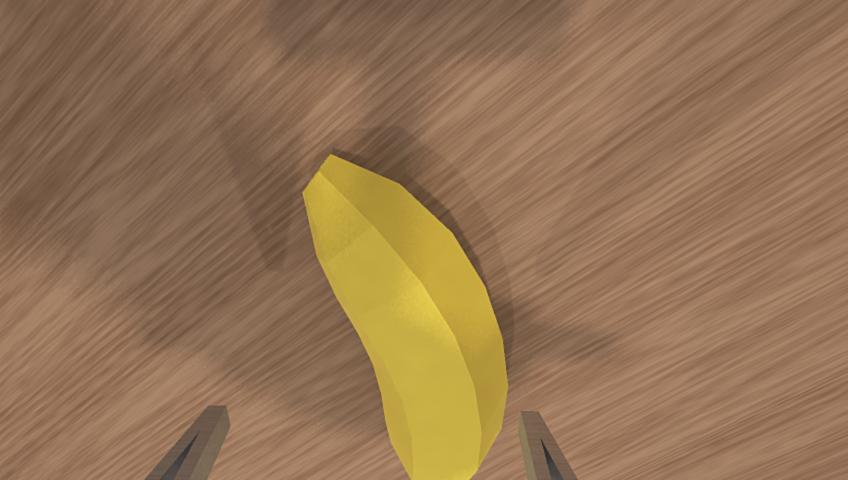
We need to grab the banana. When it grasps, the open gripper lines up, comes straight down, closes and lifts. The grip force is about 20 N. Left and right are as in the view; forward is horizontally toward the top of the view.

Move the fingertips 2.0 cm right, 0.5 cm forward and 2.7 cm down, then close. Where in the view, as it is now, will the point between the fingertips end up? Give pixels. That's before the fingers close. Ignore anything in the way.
(457, 327)

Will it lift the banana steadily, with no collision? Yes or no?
Yes

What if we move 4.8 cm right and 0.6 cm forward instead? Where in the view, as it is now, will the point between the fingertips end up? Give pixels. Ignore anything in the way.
(588, 398)
